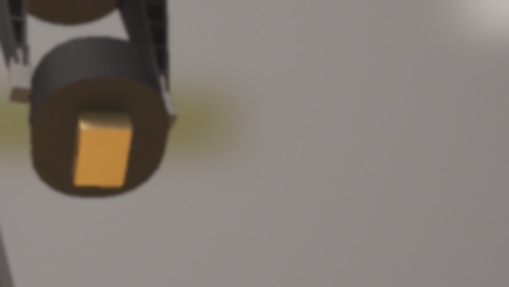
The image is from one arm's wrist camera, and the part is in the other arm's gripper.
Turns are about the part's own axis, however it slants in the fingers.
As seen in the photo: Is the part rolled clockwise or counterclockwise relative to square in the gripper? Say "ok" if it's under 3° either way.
counterclockwise

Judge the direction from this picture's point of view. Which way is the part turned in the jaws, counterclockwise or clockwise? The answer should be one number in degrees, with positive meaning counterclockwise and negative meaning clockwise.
12
